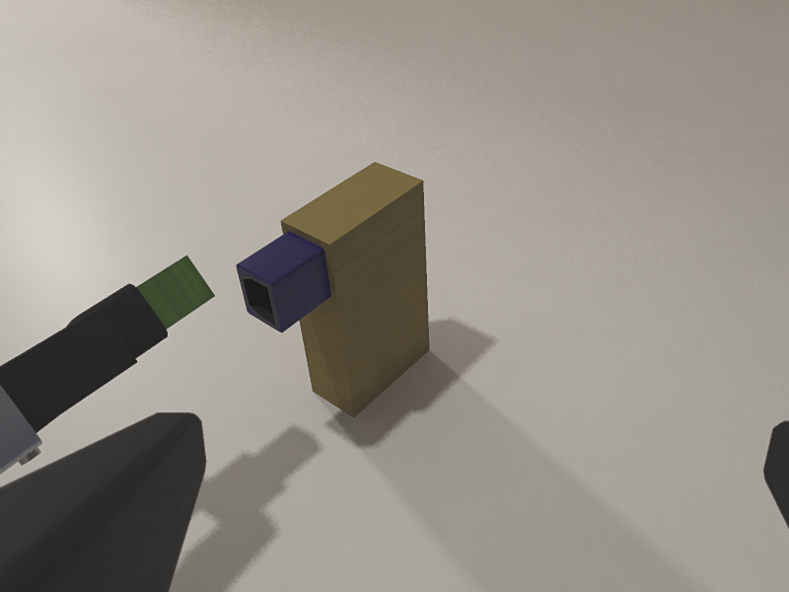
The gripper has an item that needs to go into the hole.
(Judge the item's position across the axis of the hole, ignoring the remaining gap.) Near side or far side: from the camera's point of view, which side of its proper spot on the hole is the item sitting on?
Far side

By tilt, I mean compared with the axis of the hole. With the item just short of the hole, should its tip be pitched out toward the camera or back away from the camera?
Back away from the camera

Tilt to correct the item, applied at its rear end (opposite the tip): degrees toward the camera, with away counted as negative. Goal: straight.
3°

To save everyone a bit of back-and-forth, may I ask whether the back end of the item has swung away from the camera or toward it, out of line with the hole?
Away

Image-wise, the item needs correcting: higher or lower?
Lower

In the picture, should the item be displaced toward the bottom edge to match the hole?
Yes

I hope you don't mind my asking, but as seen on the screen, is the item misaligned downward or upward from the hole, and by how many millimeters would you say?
Upward, 14.8 mm

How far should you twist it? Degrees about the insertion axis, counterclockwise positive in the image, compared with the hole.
-38

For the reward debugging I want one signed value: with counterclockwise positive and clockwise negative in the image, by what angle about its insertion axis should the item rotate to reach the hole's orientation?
-38°

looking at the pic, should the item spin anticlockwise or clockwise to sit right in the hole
clockwise
